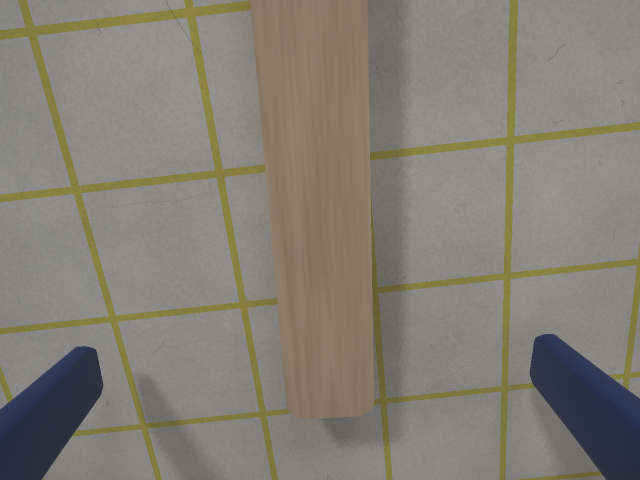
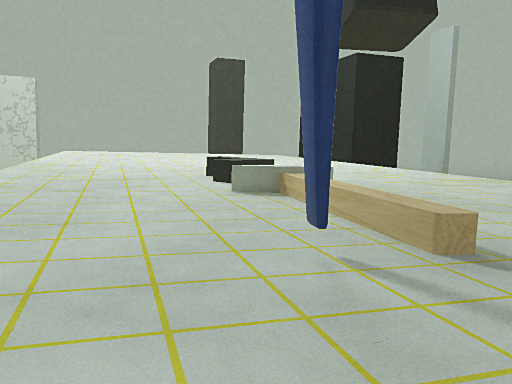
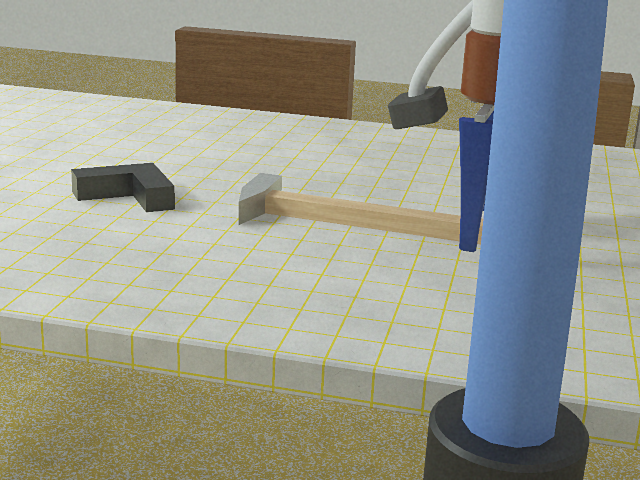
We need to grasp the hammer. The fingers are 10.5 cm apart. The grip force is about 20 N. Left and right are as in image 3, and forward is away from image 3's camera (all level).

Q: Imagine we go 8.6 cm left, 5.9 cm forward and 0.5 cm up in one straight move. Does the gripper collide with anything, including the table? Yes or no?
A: No
